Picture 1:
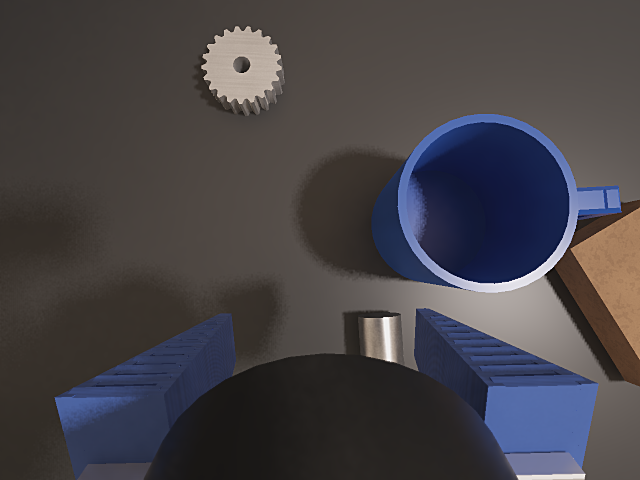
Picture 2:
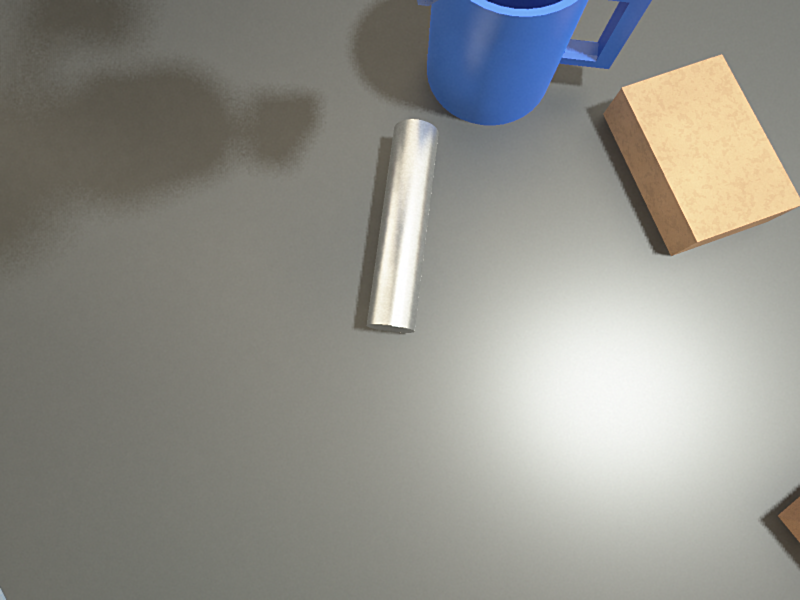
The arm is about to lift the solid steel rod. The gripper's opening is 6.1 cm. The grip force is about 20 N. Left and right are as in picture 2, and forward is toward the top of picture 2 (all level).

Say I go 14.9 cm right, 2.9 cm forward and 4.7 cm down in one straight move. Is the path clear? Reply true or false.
false
